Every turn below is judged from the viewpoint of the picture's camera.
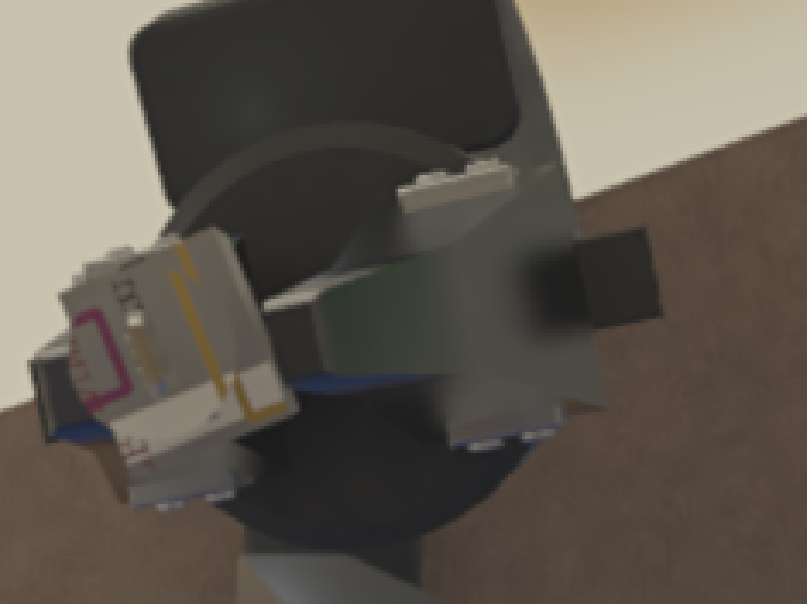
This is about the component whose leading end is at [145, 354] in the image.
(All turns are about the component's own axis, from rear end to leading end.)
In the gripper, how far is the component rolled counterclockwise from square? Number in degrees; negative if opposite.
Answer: 10.7

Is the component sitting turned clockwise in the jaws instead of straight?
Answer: no

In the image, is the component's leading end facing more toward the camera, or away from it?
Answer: toward
